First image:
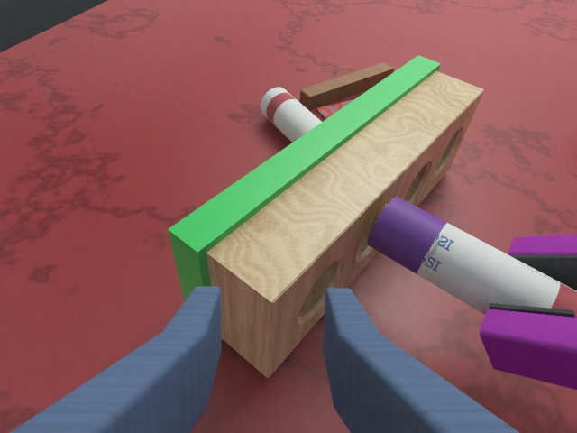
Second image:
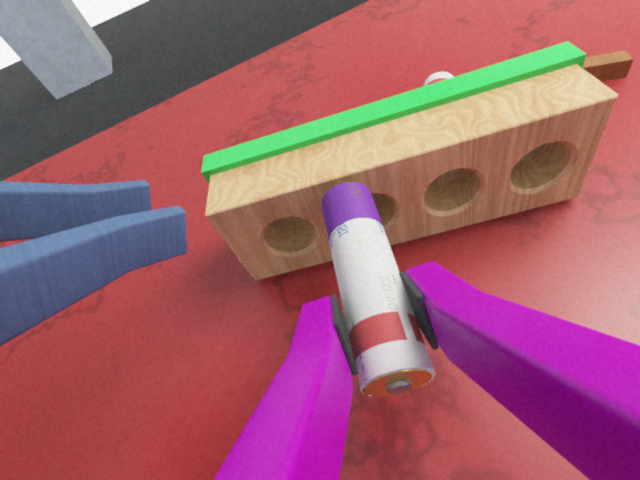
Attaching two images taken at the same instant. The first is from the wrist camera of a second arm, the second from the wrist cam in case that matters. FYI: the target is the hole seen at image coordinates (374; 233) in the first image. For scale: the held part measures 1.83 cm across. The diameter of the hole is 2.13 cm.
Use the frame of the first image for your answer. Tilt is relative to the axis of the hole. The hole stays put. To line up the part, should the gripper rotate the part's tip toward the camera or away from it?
Rotate the tip 1.7° away from the camera.

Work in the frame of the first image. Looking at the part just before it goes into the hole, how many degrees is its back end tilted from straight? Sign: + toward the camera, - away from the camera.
-1.7°

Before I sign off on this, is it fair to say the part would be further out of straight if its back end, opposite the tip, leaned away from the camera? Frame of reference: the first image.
Yes

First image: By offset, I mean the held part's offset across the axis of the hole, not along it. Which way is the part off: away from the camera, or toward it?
toward

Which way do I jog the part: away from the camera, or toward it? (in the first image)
away

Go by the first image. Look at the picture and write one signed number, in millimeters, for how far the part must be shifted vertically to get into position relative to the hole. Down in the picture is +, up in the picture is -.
+4.9 mm
